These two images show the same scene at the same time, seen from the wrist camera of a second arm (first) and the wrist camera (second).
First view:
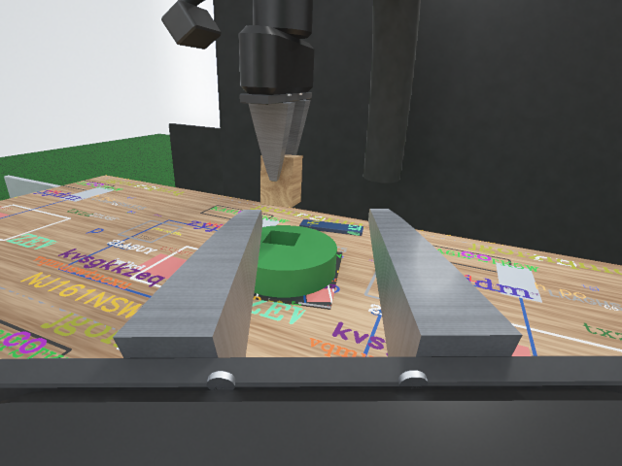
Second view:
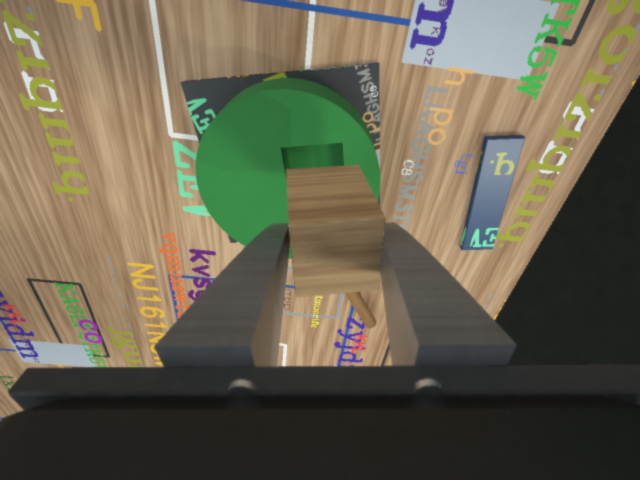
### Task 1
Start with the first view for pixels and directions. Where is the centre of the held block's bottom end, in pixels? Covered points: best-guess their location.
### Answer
(281, 203)

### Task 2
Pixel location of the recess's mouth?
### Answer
(282, 237)

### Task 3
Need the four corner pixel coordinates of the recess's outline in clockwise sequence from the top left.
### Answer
(271, 230), (300, 233), (294, 246), (262, 242)

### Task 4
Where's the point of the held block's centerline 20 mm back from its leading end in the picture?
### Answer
(281, 181)

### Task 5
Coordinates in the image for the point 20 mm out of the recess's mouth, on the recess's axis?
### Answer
(282, 218)

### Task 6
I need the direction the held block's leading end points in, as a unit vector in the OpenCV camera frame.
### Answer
[-0.05, 0.96, 0.27]

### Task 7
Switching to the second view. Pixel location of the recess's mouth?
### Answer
(314, 174)

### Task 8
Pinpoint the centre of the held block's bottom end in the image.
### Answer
(323, 199)

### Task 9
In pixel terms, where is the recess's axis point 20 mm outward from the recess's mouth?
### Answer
(313, 192)

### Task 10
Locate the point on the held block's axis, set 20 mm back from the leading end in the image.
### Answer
(329, 223)

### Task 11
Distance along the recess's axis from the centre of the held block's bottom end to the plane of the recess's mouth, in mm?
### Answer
32.6 mm

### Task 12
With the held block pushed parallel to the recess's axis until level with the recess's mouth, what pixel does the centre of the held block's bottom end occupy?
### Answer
(324, 168)

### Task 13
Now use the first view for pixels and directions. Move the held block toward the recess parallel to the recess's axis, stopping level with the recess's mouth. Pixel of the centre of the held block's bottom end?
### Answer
(280, 235)

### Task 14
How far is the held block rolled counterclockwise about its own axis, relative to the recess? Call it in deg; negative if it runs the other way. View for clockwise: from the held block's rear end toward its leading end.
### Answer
-4

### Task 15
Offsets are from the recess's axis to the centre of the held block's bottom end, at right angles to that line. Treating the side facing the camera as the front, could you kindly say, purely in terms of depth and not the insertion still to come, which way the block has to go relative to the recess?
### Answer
Toward the front

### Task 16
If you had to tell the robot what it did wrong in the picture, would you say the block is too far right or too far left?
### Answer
I'd say it's too far left.

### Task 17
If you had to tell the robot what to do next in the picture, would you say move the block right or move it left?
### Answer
I'd say move it right.

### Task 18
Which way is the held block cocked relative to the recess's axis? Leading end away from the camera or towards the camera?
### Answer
towards

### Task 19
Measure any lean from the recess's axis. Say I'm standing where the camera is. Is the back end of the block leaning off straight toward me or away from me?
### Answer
Away
